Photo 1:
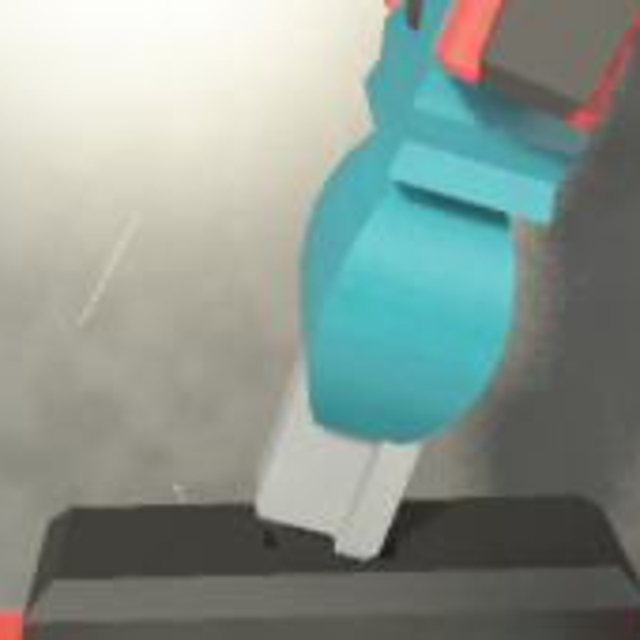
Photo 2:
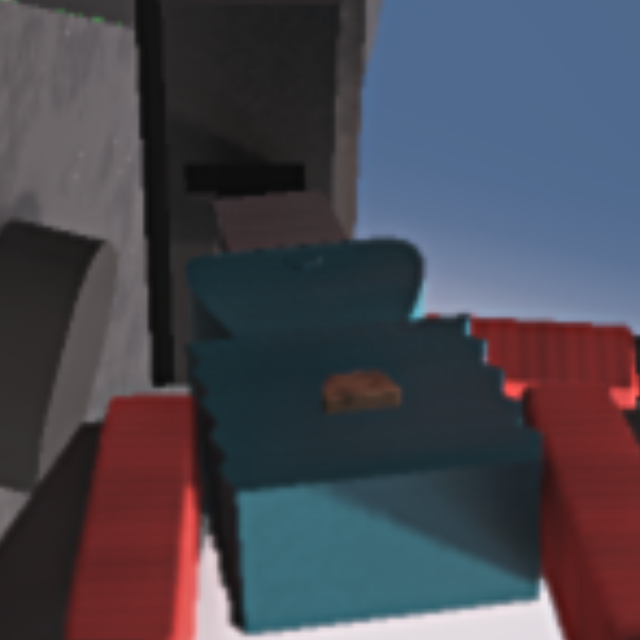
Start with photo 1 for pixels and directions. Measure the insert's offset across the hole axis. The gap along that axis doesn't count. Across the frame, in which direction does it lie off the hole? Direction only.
left

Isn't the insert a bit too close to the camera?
Yes

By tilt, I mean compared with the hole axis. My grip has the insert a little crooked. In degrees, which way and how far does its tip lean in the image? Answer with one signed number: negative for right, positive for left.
19°

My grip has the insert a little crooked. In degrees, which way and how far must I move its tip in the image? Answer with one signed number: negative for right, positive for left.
-19°

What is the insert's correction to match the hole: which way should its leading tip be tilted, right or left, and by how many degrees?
Right, 19 degrees

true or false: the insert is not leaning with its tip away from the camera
false
